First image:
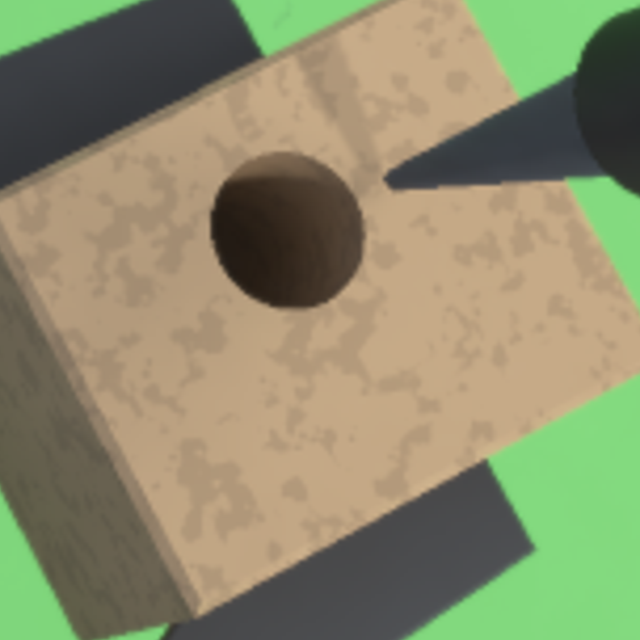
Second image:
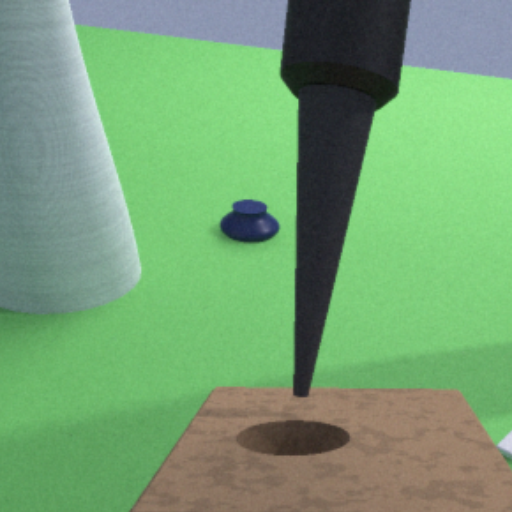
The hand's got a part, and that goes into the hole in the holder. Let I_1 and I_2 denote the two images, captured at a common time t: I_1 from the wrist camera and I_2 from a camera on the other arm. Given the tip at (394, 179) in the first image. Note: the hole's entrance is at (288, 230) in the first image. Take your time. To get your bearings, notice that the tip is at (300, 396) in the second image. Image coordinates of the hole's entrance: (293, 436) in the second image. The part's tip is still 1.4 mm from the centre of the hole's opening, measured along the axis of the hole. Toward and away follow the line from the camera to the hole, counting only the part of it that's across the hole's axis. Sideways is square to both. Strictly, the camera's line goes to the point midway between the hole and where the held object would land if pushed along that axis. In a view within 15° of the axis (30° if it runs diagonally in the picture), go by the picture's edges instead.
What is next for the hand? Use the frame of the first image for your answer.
Swing the part's rear end 7 deg up in the image and 8 deg toward the camera, pivoting on its tip. Shift the part 5.8 mm toward the camera. Then slide it straight in.
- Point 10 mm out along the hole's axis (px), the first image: (350, 193)
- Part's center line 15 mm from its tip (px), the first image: (557, 133)
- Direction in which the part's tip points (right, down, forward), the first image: [-0.33, 0.23, 0.91]
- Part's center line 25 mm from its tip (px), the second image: (342, 59)
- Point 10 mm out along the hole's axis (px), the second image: (291, 294)
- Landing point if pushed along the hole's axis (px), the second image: (300, 414)
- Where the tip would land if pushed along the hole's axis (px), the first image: (385, 185)
